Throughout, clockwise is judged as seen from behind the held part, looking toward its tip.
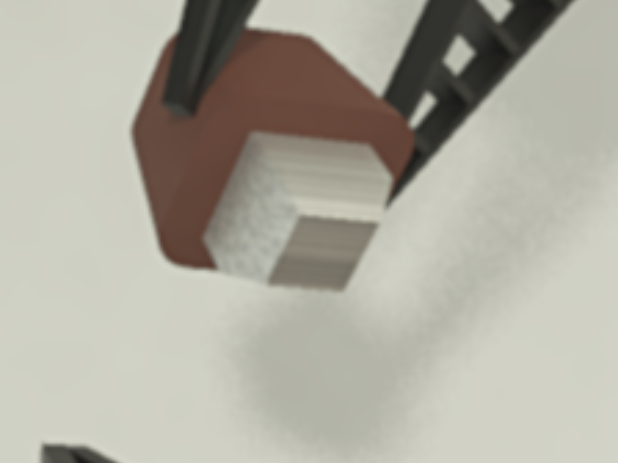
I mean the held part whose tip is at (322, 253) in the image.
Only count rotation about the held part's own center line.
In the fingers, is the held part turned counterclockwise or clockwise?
clockwise
